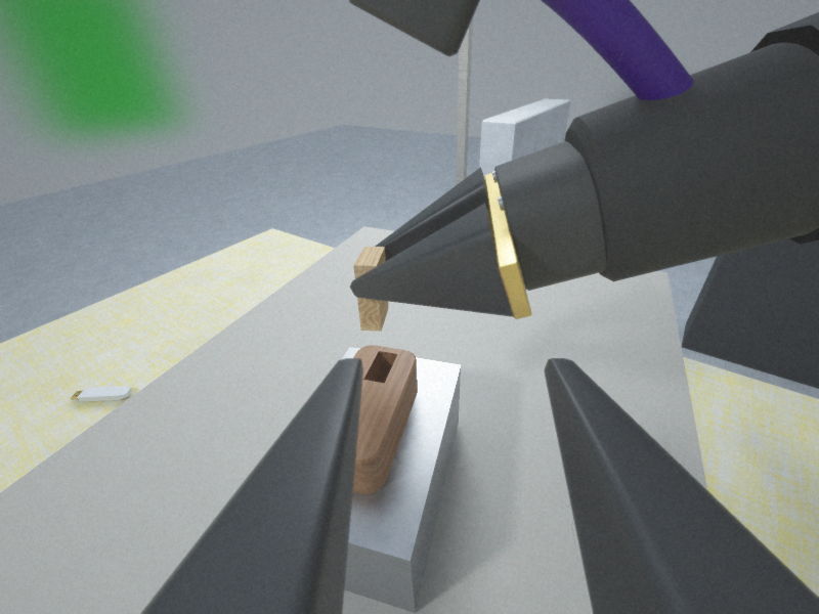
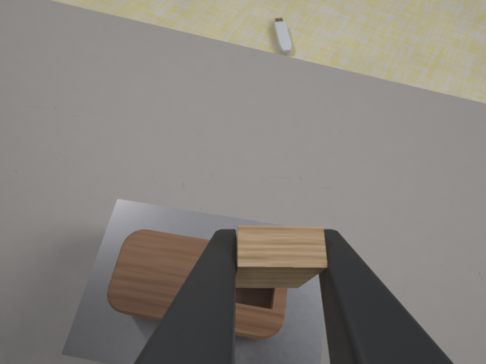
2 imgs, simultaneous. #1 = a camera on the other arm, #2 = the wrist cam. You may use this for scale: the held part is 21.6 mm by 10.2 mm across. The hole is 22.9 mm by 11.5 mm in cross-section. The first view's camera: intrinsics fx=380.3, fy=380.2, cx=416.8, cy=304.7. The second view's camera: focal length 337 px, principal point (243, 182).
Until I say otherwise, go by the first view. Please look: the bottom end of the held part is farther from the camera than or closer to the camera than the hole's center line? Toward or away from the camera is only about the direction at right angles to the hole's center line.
Farther

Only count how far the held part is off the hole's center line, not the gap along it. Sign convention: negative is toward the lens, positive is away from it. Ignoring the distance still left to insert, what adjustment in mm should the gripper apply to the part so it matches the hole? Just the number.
-6.4

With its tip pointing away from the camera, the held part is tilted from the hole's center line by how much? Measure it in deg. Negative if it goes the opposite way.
-3

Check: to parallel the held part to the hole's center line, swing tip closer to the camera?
No

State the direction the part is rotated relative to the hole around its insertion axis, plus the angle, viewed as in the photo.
counterclockwise, 10°

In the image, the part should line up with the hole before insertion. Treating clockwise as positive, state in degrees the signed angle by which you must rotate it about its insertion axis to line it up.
+10°

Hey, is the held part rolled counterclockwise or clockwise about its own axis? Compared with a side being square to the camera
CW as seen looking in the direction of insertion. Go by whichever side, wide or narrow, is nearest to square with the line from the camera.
Clockwise
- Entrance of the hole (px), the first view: (381, 366)
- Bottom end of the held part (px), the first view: (375, 318)
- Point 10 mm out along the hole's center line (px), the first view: (379, 352)
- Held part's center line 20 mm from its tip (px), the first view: (372, 284)
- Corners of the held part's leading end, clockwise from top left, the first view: (370, 307), (388, 308), (381, 331), (360, 330)
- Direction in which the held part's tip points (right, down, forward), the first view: [0.02, 0.85, 0.52]
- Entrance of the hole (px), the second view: (246, 289)
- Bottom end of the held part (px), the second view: (265, 272)
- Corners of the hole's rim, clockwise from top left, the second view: (221, 270), (276, 280), (272, 309), (216, 299)
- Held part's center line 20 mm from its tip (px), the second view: (273, 259)
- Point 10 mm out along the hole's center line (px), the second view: (246, 285)
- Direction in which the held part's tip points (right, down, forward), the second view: [-0.05, 0.43, 0.90]
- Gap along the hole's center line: 27.3 mm
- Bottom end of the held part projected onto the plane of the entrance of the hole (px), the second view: (261, 285)
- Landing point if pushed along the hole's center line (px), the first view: (380, 358)
